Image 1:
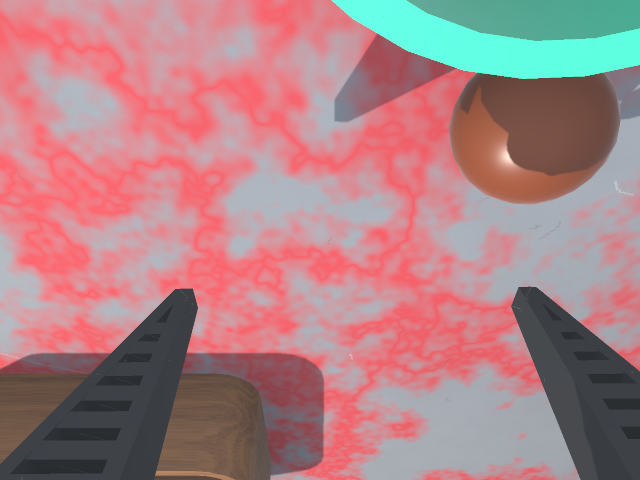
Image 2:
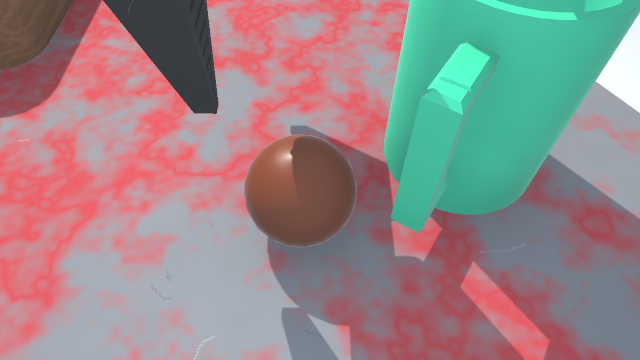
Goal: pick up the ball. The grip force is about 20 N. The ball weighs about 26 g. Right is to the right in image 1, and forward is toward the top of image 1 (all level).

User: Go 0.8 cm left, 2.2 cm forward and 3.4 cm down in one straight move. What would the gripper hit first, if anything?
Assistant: The ball
